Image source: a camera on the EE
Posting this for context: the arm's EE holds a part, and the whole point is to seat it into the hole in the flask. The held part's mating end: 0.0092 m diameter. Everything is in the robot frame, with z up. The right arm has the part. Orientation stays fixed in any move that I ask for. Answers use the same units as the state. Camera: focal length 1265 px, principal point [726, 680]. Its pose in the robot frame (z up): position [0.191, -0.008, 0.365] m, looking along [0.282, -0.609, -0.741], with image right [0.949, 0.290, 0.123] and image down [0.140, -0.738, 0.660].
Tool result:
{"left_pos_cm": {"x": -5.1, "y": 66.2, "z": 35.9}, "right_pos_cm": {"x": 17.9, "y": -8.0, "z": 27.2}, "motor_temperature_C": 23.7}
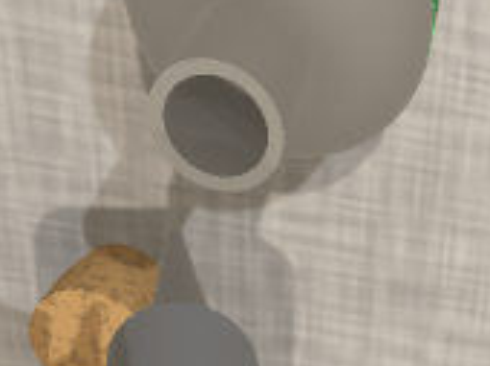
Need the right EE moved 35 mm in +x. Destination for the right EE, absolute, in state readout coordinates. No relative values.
{"x": 21.4, "y": -8.0, "z": 27.2}
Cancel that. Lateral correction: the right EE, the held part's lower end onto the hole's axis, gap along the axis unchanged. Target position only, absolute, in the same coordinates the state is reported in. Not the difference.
{"x": 17.8, "y": -7.7, "z": 27.2}
